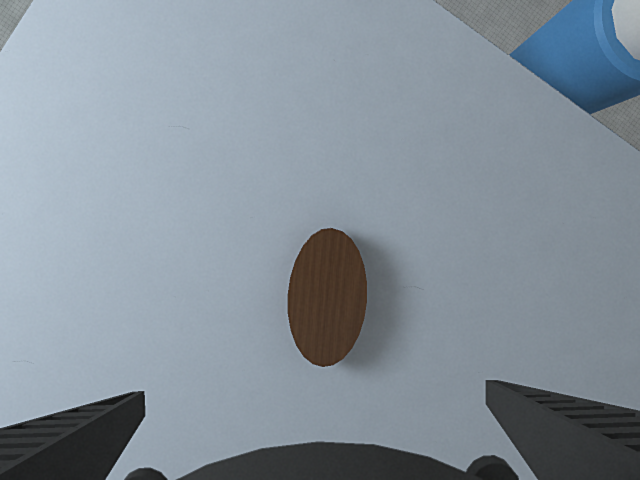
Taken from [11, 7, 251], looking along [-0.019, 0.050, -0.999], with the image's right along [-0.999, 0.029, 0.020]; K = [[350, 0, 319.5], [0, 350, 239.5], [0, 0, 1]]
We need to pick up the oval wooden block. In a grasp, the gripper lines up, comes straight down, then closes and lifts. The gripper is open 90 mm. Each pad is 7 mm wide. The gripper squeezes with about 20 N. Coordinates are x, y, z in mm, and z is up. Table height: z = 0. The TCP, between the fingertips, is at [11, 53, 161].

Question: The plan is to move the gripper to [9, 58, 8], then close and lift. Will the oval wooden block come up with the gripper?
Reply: Yes
